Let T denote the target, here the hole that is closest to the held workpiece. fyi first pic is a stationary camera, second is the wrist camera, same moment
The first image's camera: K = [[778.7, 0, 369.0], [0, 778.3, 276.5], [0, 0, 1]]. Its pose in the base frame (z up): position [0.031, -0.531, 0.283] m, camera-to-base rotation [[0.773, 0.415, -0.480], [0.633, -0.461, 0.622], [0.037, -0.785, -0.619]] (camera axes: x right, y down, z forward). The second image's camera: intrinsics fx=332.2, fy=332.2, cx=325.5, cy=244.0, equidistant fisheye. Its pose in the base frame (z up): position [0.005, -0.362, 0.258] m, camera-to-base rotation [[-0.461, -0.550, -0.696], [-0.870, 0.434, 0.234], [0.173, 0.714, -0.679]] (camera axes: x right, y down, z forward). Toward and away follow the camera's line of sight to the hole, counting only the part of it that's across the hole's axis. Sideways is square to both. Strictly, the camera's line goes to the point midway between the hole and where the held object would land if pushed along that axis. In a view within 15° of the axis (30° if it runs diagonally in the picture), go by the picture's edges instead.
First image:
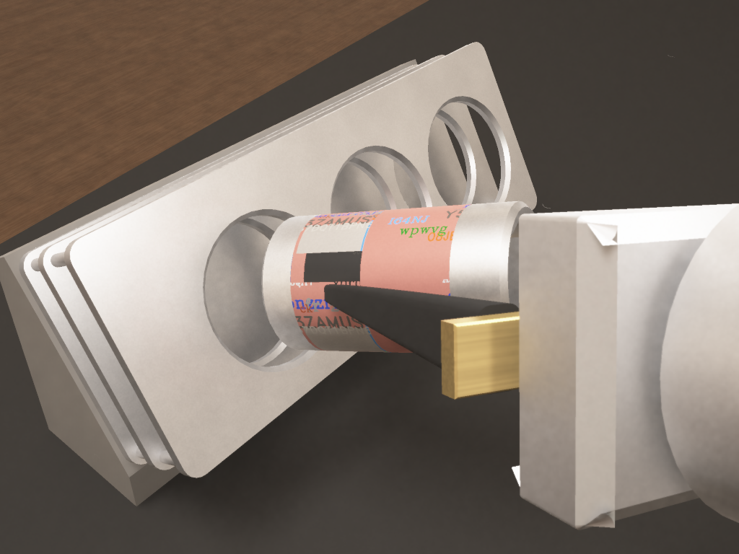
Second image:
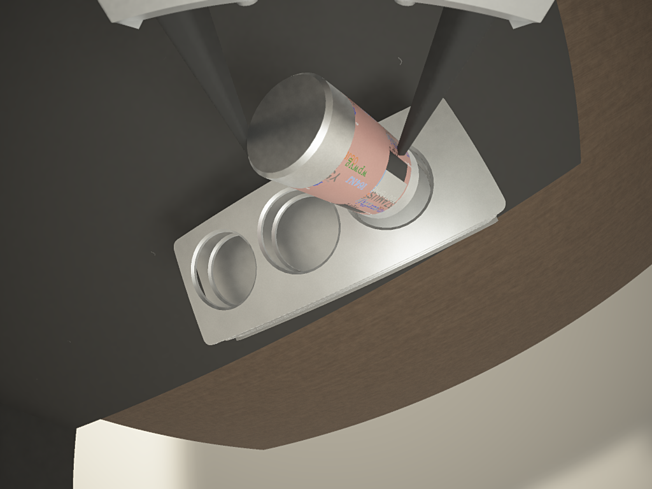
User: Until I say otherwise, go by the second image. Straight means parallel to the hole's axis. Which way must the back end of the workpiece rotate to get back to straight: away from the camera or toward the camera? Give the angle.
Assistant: Toward the camera, 11°
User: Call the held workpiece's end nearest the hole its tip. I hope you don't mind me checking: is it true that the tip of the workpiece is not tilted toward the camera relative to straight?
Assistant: No
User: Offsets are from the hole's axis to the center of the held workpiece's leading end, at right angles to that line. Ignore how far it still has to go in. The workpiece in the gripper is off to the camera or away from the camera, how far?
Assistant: To the camera, 1.6 mm.
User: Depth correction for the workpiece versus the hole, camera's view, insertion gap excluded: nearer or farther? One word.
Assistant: farther
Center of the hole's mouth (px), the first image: (274, 290)
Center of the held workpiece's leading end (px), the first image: (296, 283)
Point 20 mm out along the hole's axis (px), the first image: (305, 287)
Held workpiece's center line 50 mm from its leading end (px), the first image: (415, 280)
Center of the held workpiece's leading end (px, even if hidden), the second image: (382, 180)
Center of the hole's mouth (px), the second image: (386, 183)
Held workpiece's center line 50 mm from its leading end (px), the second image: (337, 152)
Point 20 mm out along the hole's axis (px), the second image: (382, 174)
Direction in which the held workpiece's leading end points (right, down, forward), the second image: [0.61, 0.13, 0.78]
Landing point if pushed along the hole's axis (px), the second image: (385, 185)
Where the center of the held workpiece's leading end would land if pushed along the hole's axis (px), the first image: (275, 285)
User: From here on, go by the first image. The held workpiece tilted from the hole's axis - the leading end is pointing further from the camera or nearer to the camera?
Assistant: Nearer
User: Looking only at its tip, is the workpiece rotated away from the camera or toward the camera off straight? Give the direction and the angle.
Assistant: Toward the camera, 20°
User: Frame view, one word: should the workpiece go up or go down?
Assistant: down
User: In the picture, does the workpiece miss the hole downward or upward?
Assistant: It misses upward in the picture.
